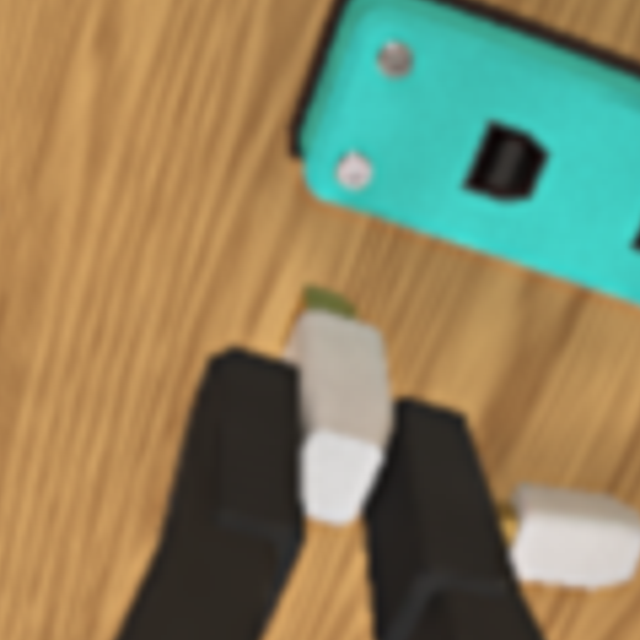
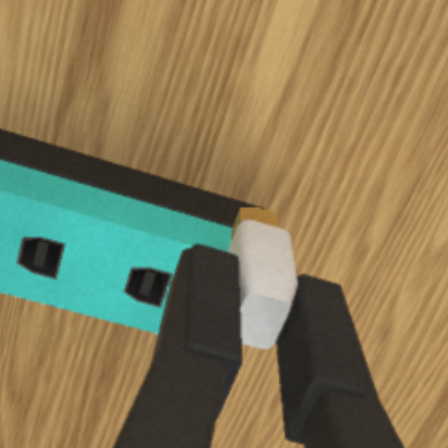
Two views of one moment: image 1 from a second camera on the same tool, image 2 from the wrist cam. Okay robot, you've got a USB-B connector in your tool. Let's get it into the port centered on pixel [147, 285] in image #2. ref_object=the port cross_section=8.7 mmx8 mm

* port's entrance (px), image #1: (508, 165)
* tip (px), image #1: (321, 317)
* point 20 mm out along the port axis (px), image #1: (540, 228)
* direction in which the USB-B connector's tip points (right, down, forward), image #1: [0.00, -0.56, 0.83]
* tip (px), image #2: (252, 224)
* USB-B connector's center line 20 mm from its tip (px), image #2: (256, 276)
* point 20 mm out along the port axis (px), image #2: (138, 342)
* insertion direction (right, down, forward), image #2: [0.01, -0.58, 0.81]
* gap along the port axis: 5 mm
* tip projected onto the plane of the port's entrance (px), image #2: (252, 212)
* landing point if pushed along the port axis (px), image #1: (319, 300)
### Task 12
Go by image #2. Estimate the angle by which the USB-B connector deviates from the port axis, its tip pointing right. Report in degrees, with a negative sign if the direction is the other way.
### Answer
0
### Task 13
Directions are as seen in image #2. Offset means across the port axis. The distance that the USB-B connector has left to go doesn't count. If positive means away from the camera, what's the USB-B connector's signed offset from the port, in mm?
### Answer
-20 mm
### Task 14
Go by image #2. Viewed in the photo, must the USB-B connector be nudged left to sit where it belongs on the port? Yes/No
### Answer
Yes
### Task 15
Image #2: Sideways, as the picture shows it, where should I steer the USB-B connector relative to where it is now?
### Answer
Further left
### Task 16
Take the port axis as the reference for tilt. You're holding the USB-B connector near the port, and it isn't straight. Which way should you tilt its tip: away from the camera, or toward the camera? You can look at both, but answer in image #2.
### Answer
toward
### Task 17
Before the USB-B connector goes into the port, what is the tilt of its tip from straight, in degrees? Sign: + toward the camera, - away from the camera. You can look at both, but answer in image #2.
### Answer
-2°
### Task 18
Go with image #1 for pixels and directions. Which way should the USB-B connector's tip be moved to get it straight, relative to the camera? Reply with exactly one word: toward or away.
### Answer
away
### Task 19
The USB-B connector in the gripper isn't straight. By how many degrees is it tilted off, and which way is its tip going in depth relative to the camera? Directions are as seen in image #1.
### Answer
2°, tip toward the camera
